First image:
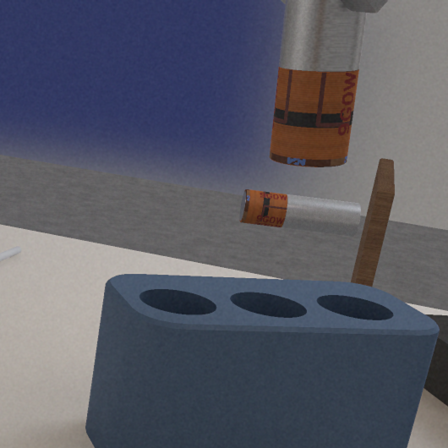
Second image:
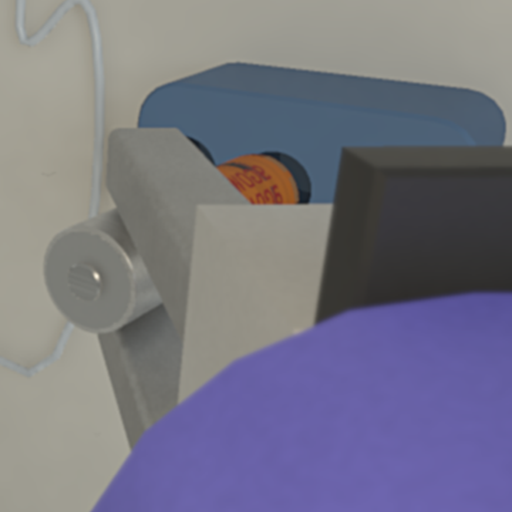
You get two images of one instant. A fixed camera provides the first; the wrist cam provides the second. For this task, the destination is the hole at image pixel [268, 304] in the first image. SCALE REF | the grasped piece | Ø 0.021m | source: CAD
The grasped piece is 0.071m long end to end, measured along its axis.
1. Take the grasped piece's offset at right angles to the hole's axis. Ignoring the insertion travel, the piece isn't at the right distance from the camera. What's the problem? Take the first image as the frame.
It's too far from the camera.
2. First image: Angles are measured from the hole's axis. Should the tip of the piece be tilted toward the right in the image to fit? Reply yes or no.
no
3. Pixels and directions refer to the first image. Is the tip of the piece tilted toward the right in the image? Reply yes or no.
yes
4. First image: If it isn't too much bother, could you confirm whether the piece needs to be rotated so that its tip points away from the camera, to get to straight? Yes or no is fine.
No
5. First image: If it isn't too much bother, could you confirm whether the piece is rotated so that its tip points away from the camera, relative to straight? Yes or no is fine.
Yes
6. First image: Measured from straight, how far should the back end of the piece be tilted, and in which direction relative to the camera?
3°, away from the camera
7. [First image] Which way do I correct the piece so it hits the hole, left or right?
left
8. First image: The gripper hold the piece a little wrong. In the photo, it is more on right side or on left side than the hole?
Right side
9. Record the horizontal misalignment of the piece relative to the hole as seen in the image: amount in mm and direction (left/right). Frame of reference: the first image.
2.5 mm right
